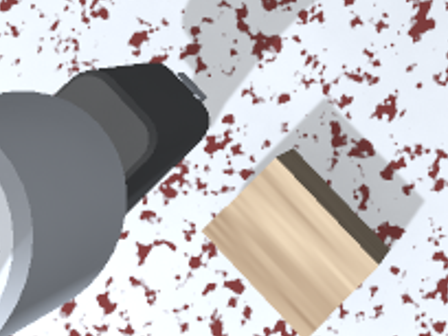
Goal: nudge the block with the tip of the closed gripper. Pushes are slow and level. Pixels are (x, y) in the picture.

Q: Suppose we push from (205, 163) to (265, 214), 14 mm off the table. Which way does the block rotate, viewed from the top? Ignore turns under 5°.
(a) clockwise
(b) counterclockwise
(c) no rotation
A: c
